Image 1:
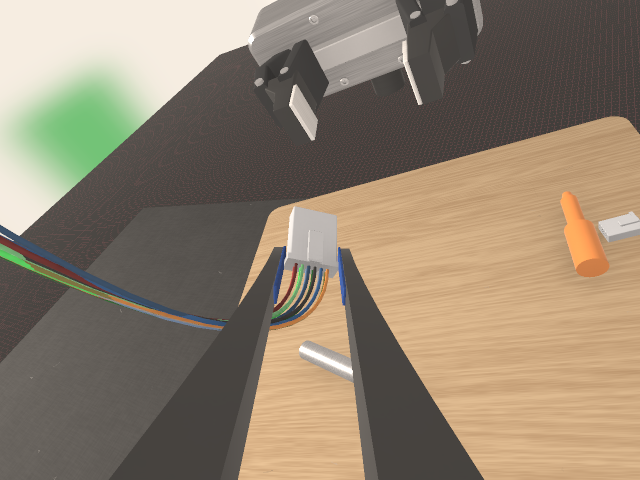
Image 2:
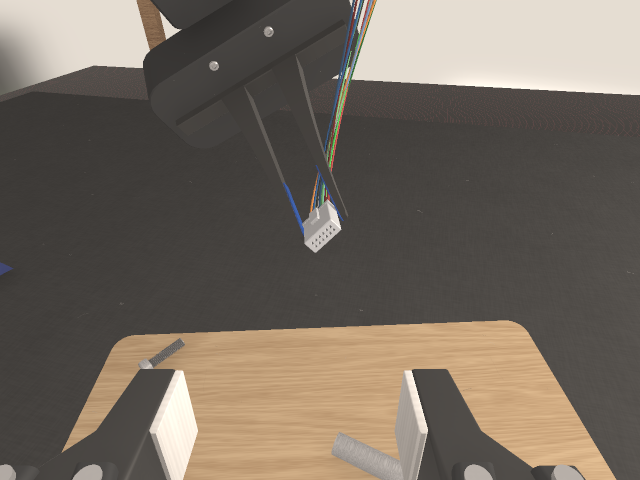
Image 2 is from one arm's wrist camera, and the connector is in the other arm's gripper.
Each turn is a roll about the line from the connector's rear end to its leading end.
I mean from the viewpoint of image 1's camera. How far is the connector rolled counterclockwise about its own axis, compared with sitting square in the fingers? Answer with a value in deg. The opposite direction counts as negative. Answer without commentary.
-17

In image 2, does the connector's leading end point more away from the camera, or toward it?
Toward

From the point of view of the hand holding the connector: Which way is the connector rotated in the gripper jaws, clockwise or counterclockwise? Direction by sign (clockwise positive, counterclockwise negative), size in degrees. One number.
17

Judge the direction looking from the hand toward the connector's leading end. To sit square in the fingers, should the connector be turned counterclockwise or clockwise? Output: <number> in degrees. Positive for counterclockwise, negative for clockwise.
17
